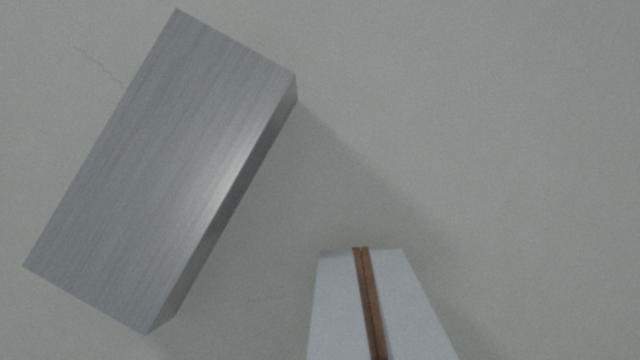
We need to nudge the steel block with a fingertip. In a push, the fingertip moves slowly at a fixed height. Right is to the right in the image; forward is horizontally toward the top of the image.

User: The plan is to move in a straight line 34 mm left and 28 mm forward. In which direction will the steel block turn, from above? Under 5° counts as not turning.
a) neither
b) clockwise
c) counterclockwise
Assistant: c
